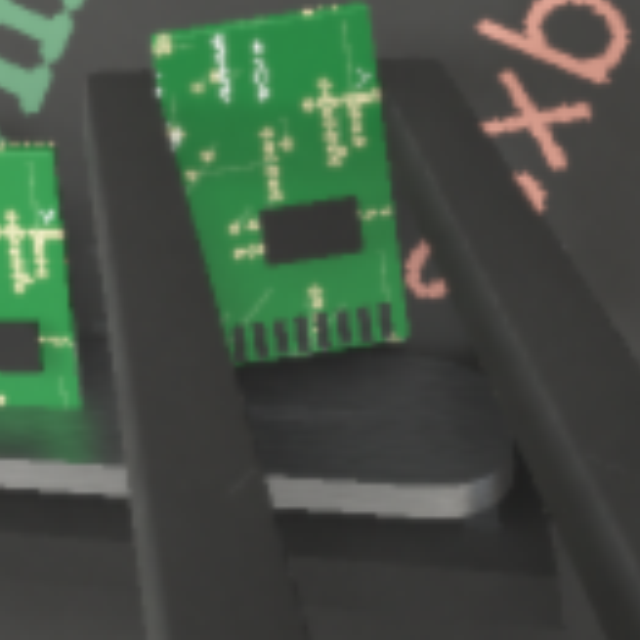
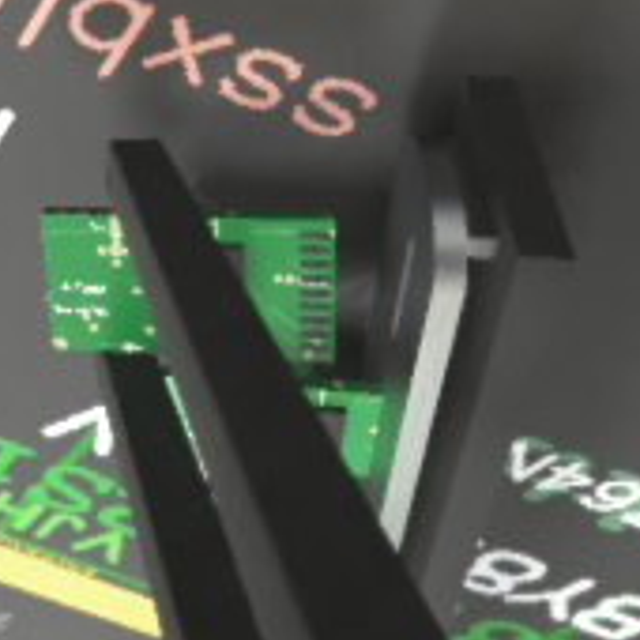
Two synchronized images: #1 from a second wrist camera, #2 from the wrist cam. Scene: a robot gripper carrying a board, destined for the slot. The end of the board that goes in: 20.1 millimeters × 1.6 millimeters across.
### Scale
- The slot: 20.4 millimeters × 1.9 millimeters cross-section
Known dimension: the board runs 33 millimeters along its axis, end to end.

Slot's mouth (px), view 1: (279, 413)
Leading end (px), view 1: (302, 350)
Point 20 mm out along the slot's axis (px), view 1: (261, 220)
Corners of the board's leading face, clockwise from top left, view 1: (196, 361), (403, 329), (409, 339), (199, 371)
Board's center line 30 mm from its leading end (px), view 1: (262, 52)
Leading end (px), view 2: (334, 289)
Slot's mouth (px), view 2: (401, 297)
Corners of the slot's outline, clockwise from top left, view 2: (410, 235), (413, 249), (392, 354), (389, 340)
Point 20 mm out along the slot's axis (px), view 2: (223, 284)
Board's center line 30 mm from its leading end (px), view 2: (74, 279)
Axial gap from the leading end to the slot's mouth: 8 mm
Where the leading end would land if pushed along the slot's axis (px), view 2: (406, 294)
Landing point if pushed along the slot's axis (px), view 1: (309, 425)
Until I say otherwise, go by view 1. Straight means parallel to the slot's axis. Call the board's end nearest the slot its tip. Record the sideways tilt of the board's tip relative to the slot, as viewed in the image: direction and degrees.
Right, 2°
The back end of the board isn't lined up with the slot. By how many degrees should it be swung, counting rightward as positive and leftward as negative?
+2°
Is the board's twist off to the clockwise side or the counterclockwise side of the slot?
counterclockwise
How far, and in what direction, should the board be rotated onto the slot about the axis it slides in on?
16 degrees clockwise
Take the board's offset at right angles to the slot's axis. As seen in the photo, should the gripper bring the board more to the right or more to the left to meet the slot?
It should bring it more to the left.
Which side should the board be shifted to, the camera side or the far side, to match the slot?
The far side, 2 mm.
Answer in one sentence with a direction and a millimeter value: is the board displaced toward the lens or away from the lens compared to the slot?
It is displaced 2 mm toward the lens.
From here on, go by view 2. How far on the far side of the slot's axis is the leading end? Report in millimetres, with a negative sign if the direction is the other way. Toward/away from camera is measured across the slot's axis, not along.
-3
